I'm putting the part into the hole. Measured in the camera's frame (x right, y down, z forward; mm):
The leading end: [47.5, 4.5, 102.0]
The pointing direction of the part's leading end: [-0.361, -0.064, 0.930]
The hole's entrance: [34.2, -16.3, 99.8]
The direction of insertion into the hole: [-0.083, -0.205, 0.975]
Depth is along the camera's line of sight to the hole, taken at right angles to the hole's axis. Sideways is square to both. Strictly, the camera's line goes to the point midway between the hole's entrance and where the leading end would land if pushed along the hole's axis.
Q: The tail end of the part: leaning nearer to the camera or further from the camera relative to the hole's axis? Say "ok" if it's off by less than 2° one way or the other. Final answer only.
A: further
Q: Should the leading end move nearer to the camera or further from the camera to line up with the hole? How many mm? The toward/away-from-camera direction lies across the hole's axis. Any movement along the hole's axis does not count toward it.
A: 18.6 mm nearer
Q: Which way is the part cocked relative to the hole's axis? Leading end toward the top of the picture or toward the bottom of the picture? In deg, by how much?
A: 12° down
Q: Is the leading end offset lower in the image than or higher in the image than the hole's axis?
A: lower
